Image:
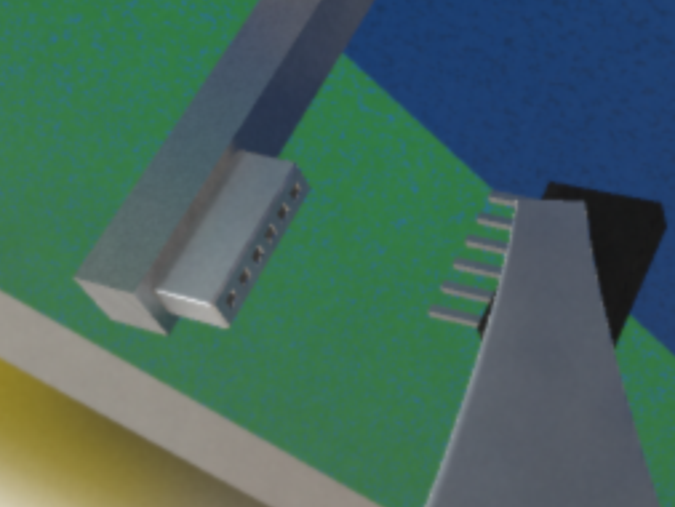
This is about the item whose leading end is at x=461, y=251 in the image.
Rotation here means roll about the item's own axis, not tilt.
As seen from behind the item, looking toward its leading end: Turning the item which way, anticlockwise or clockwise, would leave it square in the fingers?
Clockwise
